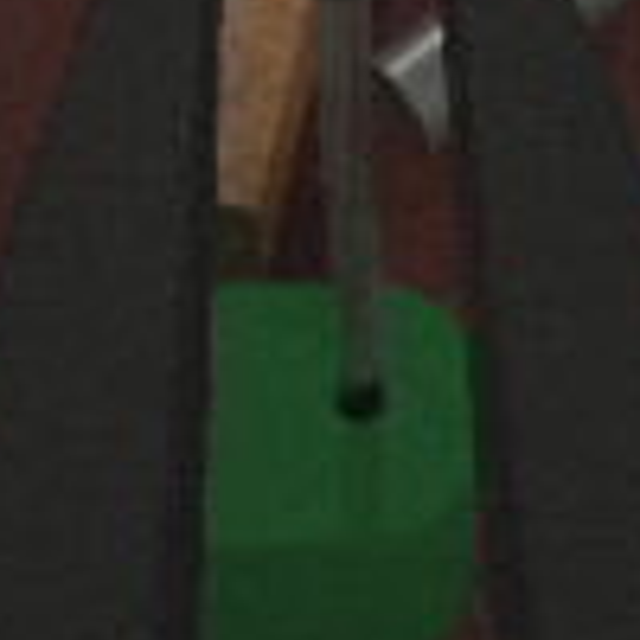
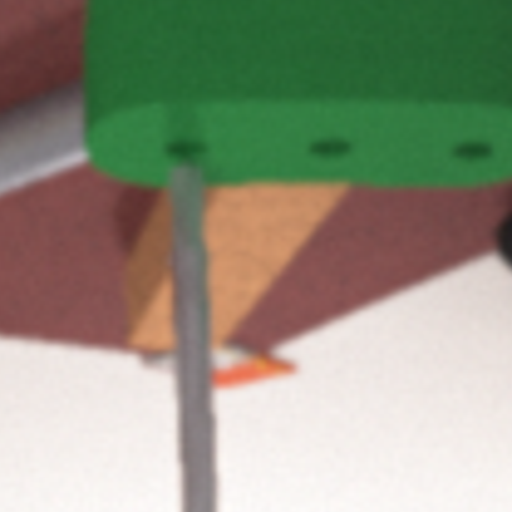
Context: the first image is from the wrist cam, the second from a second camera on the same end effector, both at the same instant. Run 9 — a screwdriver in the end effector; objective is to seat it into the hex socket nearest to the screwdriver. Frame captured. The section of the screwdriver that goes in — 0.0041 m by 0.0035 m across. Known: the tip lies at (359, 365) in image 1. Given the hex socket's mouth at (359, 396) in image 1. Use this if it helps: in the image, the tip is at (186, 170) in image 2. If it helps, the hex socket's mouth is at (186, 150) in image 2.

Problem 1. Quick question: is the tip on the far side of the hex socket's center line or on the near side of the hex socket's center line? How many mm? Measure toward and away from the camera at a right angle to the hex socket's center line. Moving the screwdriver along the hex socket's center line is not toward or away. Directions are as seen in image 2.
2.2 mm to the far side

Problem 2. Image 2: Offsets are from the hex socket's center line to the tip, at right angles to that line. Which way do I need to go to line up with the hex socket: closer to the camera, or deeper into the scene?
Closer to the camera.

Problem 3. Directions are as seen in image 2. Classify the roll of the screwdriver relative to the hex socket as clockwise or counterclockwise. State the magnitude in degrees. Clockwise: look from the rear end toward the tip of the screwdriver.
Unclear from this view: somewhere between 4 degrees clockwise and 28 degrees counterclockwise. I'd look again from closer, or from another side.

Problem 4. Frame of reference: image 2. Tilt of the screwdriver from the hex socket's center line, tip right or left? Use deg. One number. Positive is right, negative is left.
-1

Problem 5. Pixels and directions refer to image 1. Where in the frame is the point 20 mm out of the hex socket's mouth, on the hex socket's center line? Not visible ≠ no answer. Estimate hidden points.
(359, 301)

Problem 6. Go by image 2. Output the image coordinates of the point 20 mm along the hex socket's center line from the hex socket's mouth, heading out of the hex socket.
(189, 321)

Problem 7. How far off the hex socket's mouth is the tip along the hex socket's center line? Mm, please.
1.5 mm

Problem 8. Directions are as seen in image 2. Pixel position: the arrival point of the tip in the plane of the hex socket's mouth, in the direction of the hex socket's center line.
(186, 158)

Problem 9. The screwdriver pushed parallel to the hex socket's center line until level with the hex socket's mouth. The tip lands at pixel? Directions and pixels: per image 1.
(359, 371)
